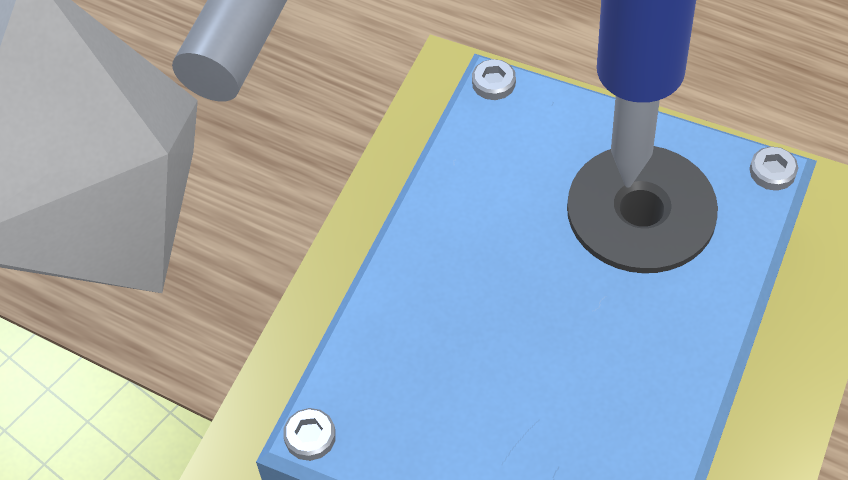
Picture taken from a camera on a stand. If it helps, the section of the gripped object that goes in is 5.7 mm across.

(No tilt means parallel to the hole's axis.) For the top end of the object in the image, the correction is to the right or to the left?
right

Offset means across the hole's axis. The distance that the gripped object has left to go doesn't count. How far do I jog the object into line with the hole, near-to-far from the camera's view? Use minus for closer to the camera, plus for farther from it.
+2 mm

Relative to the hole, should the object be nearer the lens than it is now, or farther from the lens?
Farther

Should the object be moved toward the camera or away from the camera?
away from the camera

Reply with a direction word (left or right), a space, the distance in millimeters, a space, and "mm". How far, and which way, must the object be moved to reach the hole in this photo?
right 2 mm

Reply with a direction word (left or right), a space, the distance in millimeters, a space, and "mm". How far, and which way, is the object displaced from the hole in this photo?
left 2 mm
